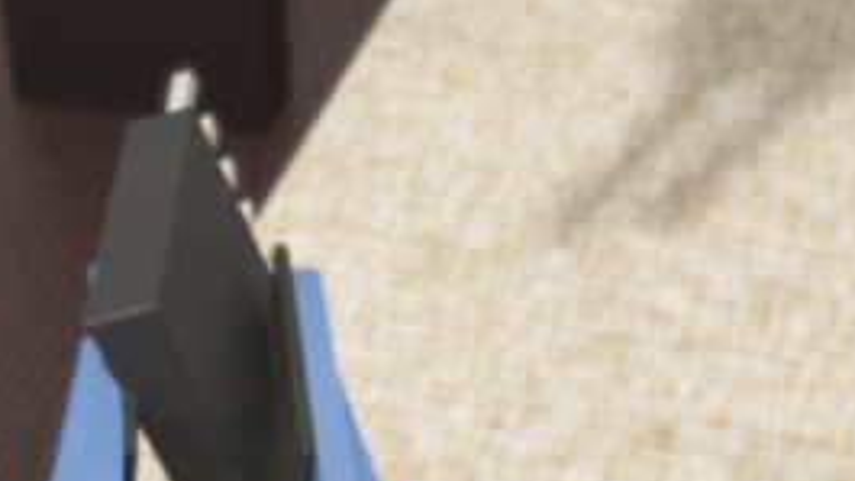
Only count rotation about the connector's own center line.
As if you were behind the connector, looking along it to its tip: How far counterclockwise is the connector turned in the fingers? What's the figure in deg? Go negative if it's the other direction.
24

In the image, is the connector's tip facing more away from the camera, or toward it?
away

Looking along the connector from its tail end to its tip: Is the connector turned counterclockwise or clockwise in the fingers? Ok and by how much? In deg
counterclockwise, 24 deg
